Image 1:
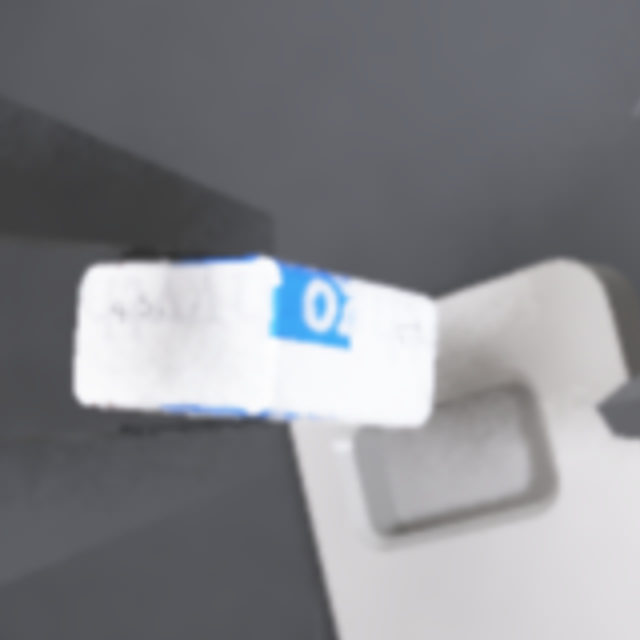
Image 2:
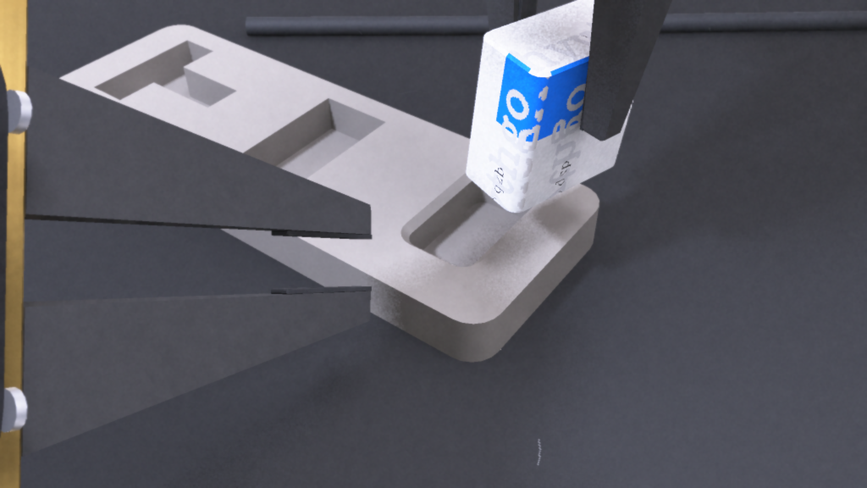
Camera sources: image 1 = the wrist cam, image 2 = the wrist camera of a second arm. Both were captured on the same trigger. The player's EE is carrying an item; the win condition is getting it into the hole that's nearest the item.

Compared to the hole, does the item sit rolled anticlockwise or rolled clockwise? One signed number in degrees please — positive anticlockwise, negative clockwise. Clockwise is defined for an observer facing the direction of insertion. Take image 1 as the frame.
-16

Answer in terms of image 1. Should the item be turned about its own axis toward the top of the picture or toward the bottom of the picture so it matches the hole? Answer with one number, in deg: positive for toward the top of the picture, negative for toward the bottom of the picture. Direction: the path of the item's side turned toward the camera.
16

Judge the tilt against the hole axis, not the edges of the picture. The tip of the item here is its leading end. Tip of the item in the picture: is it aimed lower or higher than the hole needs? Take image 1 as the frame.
lower

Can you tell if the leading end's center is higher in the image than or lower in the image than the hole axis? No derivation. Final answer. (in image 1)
Higher

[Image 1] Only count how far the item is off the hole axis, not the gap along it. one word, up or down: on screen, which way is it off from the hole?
up

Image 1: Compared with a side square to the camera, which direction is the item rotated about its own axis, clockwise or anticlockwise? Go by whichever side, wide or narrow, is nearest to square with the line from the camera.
Anticlockwise

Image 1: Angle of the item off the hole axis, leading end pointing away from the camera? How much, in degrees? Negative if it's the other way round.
-1

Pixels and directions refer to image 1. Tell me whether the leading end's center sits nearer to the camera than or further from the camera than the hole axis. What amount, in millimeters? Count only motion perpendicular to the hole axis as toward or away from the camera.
Further, 4.1 mm
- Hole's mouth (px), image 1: (442, 463)
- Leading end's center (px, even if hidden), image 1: (336, 360)
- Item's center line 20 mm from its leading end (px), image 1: (247, 346)
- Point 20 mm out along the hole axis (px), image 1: (372, 474)
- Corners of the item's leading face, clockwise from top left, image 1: (254, 303), (434, 300), (427, 422), (247, 414)
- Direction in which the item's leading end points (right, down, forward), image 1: [0.56, 0.11, 0.82]
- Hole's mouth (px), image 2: (474, 213)
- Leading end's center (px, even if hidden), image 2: (541, 168)
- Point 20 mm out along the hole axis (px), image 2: (476, 148)
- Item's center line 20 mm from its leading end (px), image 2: (556, 96)
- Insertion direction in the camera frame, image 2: [0.00, 0.75, 0.67]
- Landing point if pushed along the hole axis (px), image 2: (534, 236)
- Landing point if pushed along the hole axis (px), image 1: (411, 359)

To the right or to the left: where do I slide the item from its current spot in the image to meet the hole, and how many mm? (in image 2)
To the left, 15.4 mm

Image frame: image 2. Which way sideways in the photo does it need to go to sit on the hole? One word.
left
